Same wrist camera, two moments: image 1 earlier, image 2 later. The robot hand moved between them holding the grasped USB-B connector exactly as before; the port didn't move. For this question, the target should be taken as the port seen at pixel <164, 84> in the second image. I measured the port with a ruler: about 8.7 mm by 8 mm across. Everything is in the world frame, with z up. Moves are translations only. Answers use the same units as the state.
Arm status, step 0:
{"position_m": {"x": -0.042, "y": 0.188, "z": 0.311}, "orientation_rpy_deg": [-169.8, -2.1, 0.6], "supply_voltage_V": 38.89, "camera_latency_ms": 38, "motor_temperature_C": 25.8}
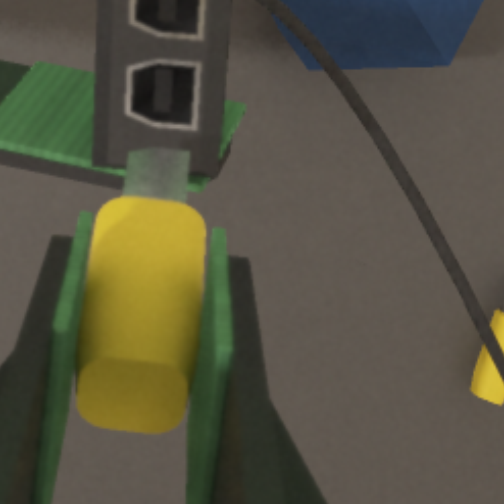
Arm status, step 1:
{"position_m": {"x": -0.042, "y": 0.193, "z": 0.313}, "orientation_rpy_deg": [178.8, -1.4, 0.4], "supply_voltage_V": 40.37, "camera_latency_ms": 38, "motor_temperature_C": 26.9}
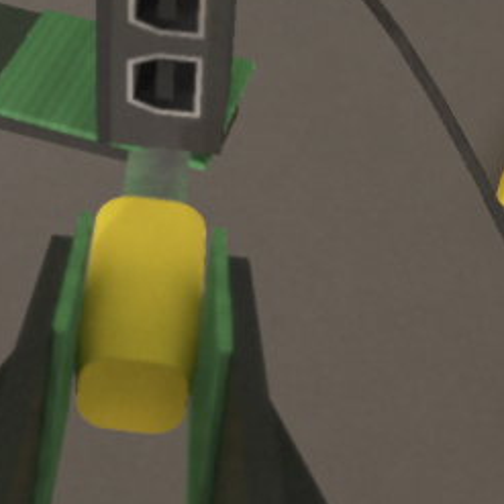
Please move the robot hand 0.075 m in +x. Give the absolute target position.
{"x": 0.033, "y": 0.193, "z": 0.313}

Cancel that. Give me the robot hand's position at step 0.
{"x": -0.042, "y": 0.188, "z": 0.311}
